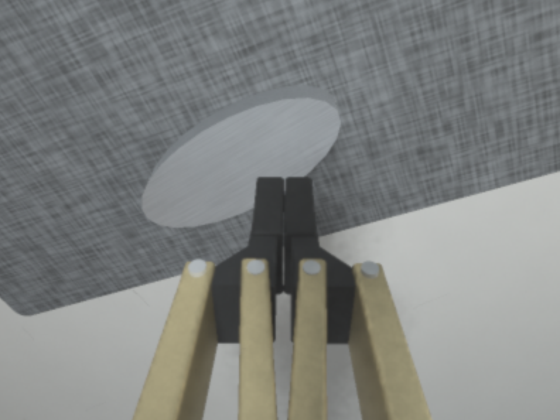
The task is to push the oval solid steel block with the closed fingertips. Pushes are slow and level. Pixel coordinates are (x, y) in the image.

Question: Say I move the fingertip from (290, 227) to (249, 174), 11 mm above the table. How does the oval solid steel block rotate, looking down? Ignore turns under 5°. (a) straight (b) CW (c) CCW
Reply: a
